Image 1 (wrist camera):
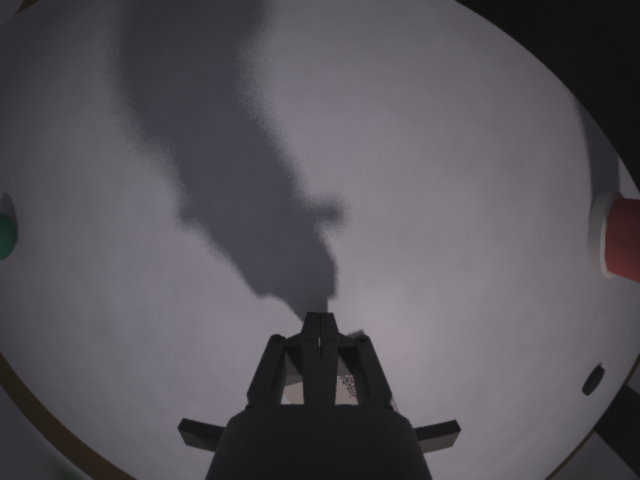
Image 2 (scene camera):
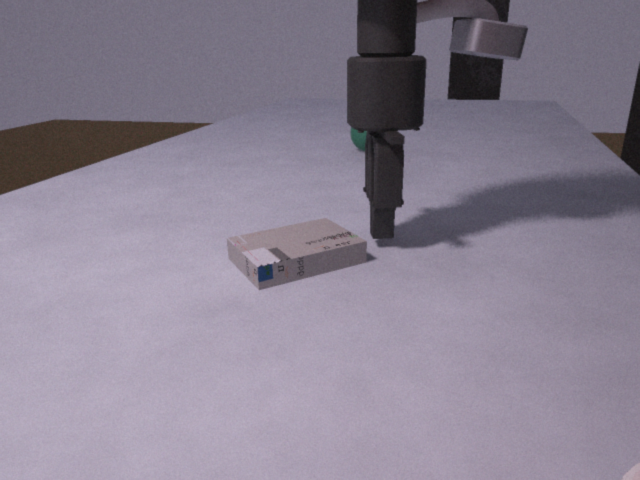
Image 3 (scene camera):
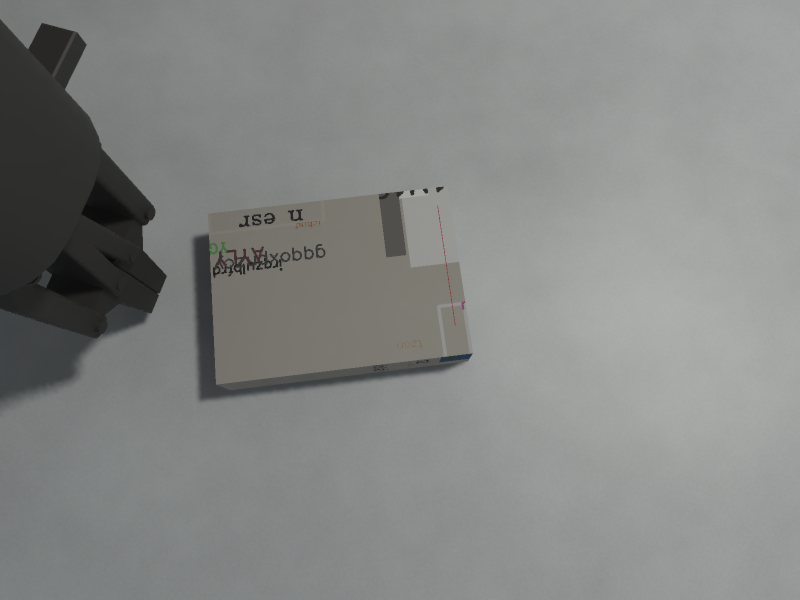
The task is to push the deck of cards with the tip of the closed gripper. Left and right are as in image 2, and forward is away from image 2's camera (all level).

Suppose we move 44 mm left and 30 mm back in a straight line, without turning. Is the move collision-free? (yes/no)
no
